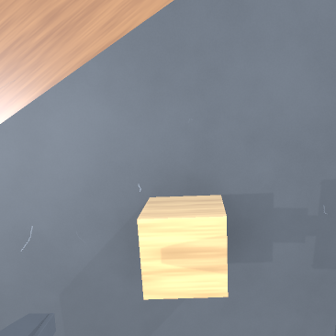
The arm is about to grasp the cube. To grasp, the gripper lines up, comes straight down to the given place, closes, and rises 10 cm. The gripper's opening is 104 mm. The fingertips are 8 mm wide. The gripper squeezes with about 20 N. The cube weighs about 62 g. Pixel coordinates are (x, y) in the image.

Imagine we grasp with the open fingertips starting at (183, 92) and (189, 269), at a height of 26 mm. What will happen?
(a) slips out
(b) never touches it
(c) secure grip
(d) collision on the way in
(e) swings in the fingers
d
